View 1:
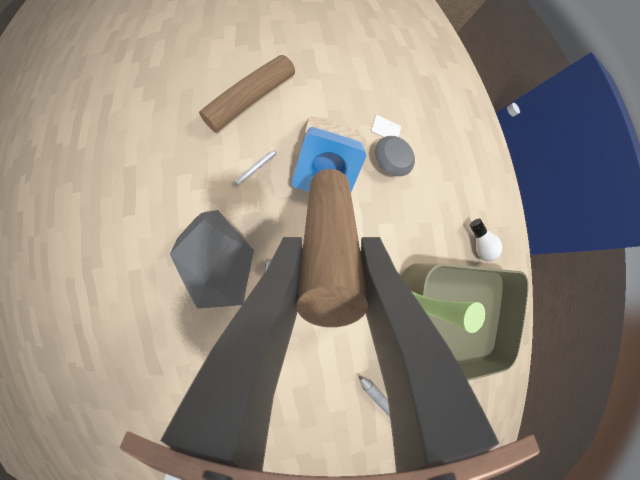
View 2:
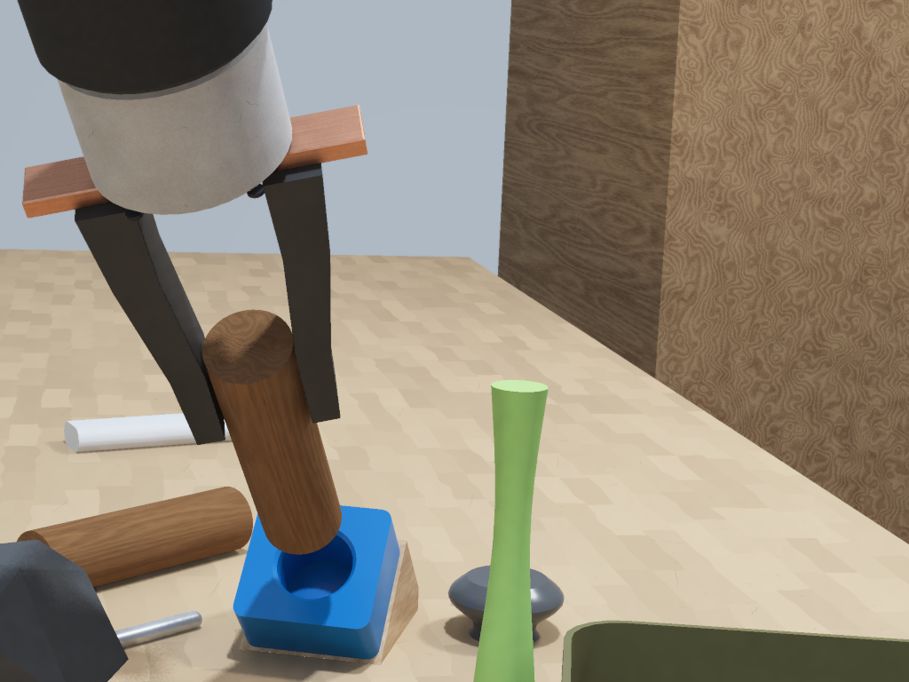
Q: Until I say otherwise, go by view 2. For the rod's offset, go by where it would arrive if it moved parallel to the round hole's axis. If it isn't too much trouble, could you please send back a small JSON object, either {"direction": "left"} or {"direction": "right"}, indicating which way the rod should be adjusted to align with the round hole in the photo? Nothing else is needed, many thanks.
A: {"direction": "left"}
